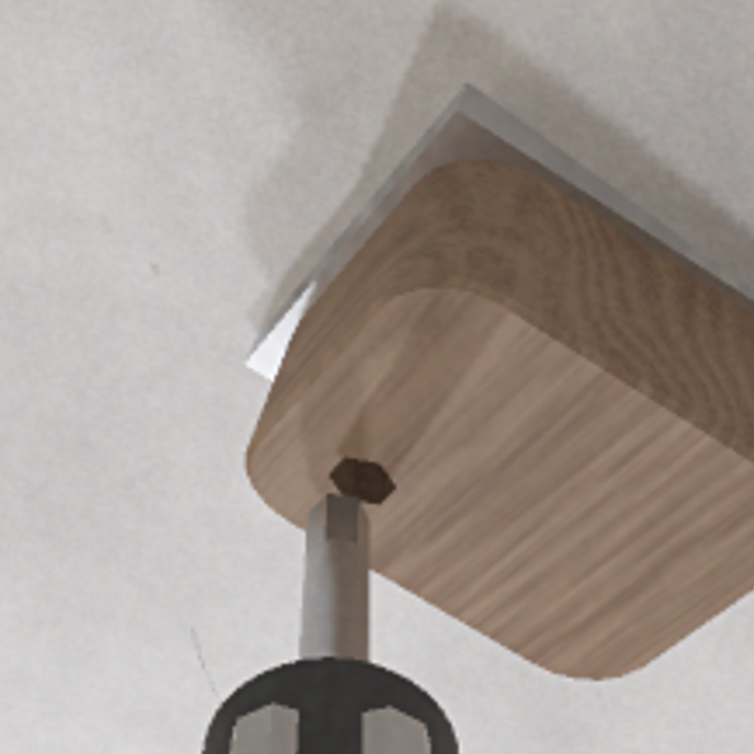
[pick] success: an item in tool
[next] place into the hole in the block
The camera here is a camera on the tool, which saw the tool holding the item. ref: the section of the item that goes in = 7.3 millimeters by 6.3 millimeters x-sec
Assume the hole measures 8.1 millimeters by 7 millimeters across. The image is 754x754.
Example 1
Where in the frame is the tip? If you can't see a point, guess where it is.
(338, 516)

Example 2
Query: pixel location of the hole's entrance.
(362, 481)

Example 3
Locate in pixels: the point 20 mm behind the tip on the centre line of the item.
(335, 622)

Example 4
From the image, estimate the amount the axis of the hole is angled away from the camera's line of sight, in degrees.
48.9°

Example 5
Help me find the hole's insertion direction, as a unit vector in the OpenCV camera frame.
[0.24, -0.63, 0.74]

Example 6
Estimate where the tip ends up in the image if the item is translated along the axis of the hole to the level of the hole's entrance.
(345, 497)

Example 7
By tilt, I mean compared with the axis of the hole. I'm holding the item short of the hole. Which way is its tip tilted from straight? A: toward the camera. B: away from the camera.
B

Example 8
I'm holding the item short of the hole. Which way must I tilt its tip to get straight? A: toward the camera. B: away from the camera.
A

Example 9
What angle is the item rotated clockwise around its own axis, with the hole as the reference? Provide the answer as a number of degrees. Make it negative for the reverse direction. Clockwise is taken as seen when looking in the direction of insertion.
6.3

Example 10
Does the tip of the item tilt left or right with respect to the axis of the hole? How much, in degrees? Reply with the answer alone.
left, 8.9°

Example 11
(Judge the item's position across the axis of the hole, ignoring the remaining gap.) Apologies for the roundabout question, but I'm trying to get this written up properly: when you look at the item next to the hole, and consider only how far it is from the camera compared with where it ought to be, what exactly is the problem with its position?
It's too far from the camera

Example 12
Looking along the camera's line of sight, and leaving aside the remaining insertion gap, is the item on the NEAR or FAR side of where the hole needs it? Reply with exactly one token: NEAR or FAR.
FAR

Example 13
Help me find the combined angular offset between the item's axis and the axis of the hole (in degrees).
20.1°
